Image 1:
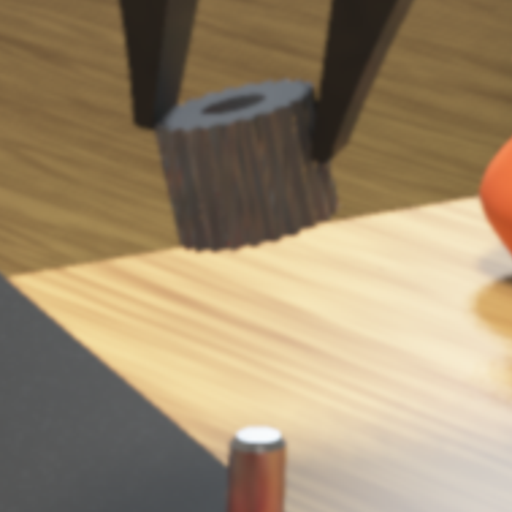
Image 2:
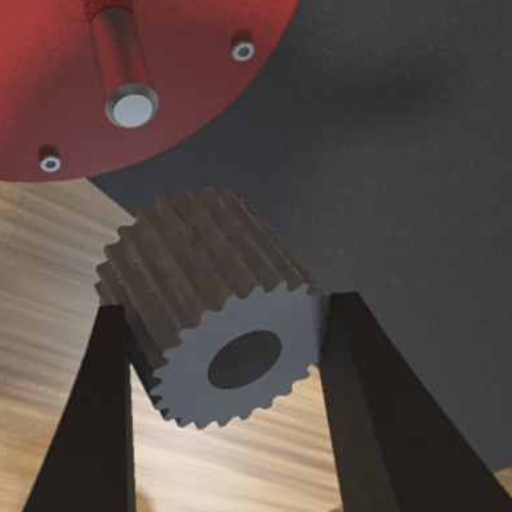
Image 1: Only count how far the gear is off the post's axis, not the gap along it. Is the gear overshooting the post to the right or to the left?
left
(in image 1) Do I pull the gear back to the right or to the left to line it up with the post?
right
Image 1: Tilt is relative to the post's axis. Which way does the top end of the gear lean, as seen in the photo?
Left
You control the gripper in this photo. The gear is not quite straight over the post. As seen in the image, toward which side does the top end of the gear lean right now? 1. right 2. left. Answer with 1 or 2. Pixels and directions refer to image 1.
2
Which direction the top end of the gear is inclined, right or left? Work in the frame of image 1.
It is inclined to the left.
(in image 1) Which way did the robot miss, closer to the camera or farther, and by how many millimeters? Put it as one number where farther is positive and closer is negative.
+2.6 mm
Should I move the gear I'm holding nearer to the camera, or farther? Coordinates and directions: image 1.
I should move it nearer.
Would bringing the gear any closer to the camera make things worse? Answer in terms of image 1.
No
